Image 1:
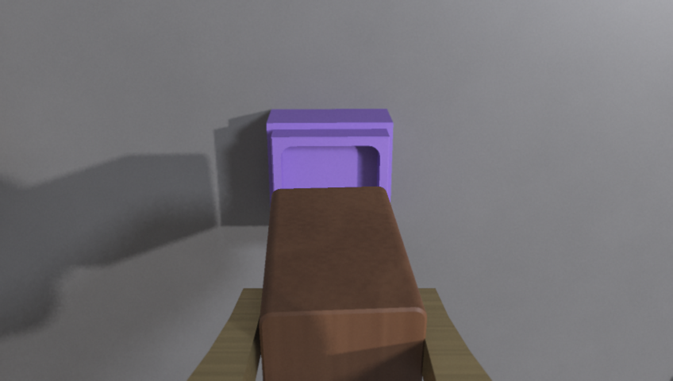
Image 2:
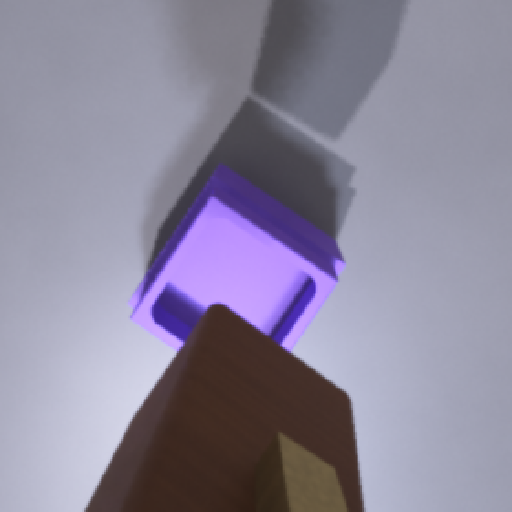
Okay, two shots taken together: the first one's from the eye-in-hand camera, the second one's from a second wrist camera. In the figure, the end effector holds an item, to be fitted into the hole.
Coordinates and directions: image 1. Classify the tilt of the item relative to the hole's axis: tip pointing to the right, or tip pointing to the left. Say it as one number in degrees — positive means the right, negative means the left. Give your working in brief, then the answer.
Tip at [329, 237]
30 mm back along its center line: [337, 311]
If it were straight, that would be at [331, 303]
The difference has a component of 5.4 px to the right
At about 5.05 px/mm, that's 5.4 / 5.05 = 1.1 mm
Its tail end leans asin(1.1 / 30) = 2° that way, so its tip points to the left
Final answer: -2

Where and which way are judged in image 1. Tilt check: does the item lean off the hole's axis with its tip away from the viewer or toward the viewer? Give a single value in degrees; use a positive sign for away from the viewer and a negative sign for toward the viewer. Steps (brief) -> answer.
If it were straight, the item would be seen about 26° from end-on
It's seen about 30° from end-on
Its tail end leans 30 - 26 = 4° away from the viewer, so its tip points toward the viewer
Final answer: -4

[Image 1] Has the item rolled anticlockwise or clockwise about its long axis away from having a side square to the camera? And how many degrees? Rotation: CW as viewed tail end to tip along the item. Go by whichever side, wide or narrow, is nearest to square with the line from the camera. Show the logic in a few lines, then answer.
Across its tip, its midline runs from [275, 239] to [383, 235]
Square to the camera, that would run from [275, 242] to [383, 232]
So it's rolled about 5° clockwise
Final answer: Clockwise, 5°

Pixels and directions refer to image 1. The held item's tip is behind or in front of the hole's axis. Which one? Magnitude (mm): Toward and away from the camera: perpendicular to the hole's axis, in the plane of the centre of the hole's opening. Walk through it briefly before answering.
Image 1: tip at [329, 237], hole at [330, 192]
Image 2: tip at [238, 413], hole at [233, 300]
Let g be the gap along the axis, d the offset away from image 1's camera, and s the offset to the right in image 1
s ≈ -0.7 mm
In image 1 it looks 11.0 mm out along the axis: 0.37 g + 0.93 d = 11.0
In image 2 it looks 16.7 mm out along the axis: 0.4 g - 0.36 d + 0.84 s = 16.7
Solving: g = 39.7 mm, d = -4.0 mm
Final answer: In front, 4.0 mm

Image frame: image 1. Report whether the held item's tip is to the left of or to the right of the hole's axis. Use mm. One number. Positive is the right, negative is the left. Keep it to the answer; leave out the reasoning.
-0.7

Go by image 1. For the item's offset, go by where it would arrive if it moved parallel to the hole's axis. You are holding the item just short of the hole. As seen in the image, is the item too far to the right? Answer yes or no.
No
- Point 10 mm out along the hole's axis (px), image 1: [331, 205]
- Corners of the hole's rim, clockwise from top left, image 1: [280, 146], [380, 145], [378, 236], [283, 237]
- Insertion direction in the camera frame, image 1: [-0.03, -0.36, 0.93]
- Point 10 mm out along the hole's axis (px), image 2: [229, 319]
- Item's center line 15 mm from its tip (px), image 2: [223, 482]
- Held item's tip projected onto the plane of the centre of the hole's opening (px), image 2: [248, 306]
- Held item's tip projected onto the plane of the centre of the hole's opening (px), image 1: [328, 181]

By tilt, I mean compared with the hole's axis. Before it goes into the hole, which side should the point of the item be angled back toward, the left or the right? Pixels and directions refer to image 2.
It should be angled back toward the left.

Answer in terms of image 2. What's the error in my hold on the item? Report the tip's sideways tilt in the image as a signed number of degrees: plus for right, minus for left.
4°
